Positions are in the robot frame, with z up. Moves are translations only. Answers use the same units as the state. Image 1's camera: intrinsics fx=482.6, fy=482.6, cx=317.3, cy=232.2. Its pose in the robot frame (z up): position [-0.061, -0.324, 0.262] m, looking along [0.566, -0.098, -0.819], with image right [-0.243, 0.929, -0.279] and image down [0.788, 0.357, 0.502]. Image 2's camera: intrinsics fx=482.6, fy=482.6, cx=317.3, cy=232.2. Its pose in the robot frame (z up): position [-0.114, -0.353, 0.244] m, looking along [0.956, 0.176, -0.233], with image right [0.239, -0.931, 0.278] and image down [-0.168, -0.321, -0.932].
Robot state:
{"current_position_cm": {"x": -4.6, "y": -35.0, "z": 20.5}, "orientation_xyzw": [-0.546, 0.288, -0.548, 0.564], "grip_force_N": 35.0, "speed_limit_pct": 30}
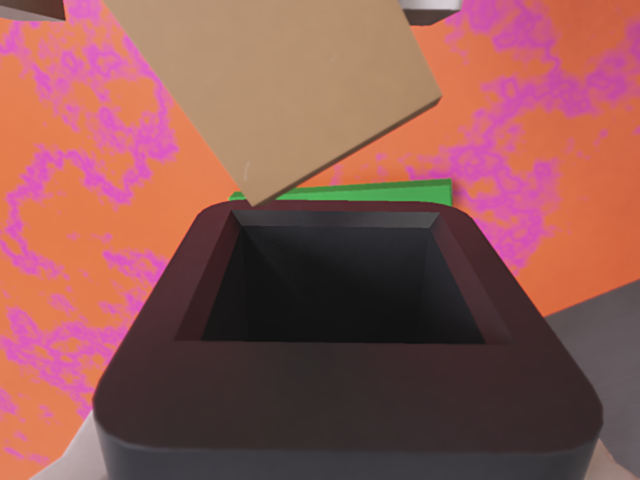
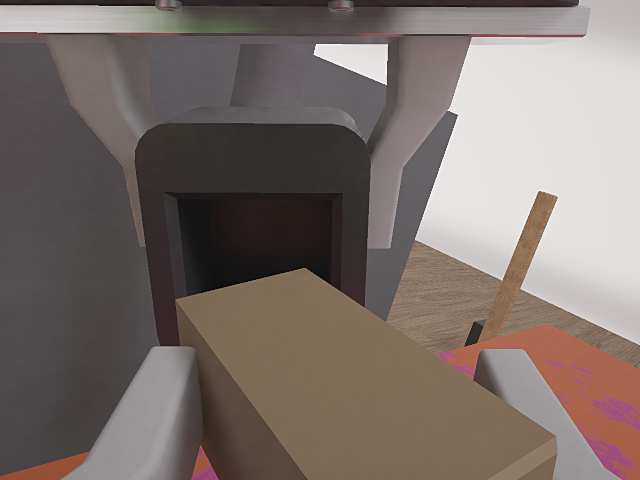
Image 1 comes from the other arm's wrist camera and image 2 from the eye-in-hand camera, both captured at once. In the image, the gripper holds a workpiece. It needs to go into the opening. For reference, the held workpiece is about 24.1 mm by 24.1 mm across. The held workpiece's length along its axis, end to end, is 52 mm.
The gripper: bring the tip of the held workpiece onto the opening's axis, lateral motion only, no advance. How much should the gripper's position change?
{"x": -0.1, "y": 0.1, "z": 0.5}
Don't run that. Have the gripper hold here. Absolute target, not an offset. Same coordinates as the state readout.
{"x": -4.6, "y": -35.0, "z": 20.5}
